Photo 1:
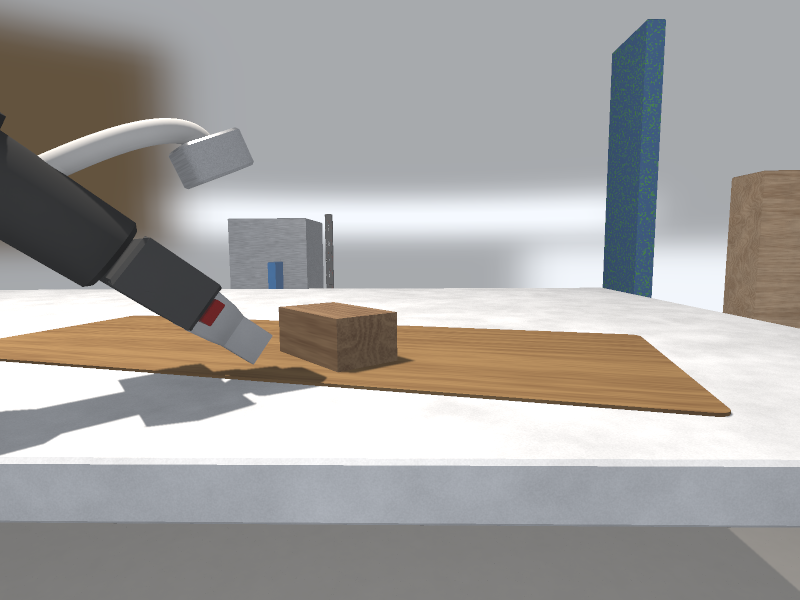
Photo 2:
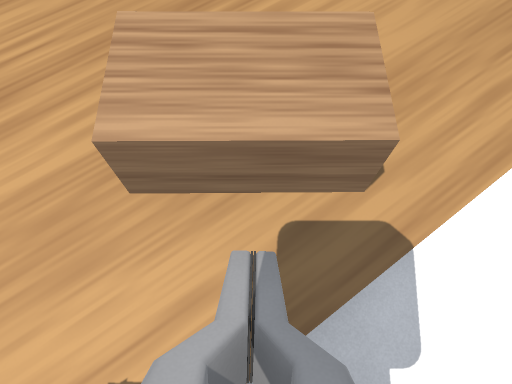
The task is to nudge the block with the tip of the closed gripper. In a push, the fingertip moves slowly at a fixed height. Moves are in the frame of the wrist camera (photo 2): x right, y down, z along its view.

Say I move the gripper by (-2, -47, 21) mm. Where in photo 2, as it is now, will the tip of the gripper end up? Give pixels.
(246, 132)

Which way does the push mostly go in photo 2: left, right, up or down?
up

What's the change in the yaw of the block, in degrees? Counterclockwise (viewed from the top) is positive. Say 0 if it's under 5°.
0

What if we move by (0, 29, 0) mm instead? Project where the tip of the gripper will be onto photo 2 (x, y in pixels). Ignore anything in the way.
(252, 381)
